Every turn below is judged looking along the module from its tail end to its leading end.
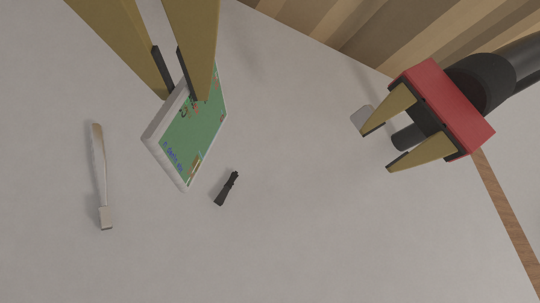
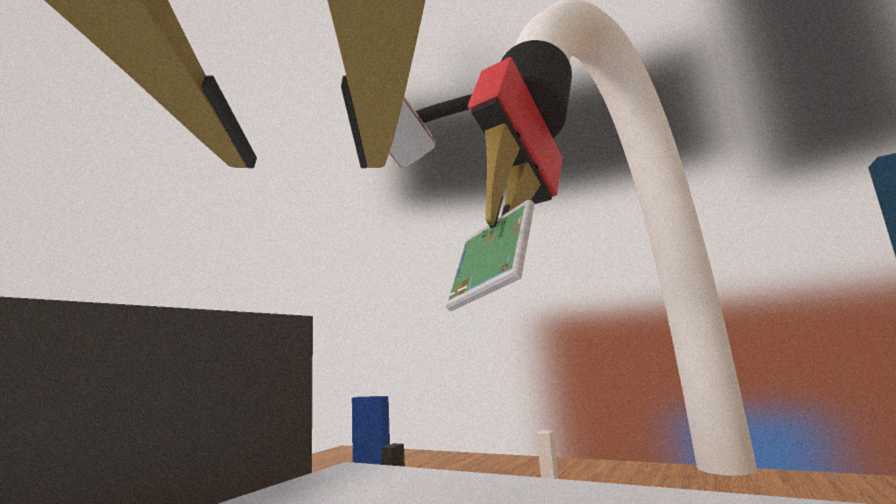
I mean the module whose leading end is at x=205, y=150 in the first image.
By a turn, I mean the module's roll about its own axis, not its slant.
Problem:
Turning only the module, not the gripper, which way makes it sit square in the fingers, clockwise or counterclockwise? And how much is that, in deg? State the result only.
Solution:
counterclockwise, 19 degrees
